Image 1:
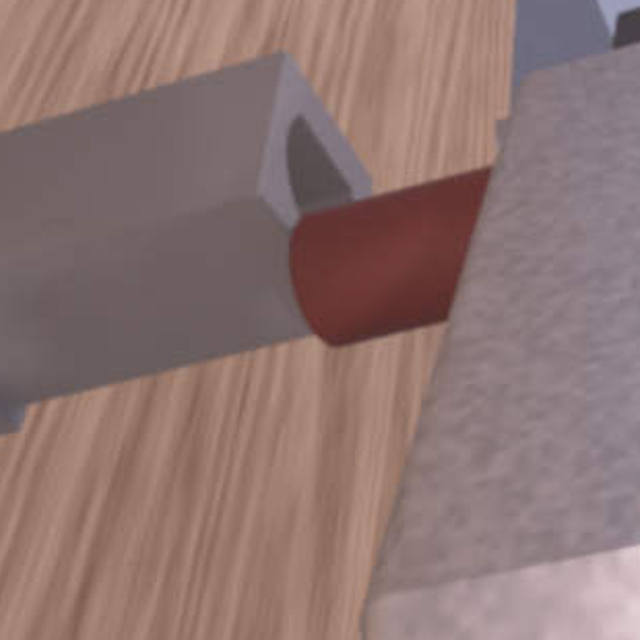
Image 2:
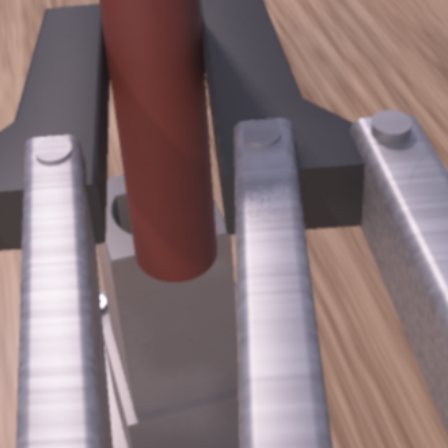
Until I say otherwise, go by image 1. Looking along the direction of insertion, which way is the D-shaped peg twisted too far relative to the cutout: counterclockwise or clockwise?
clockwise
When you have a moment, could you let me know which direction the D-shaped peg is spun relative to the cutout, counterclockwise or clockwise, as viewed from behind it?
Clockwise
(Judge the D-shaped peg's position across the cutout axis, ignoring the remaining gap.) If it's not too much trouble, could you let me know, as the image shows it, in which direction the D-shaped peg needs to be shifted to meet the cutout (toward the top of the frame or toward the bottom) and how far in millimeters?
Toward the top of the frame, 10.1 mm
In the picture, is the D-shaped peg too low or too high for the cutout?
It's too low in the picture.
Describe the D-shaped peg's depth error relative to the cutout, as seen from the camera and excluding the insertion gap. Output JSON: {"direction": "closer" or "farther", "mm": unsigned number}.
{"direction": "closer", "mm": 10.1}
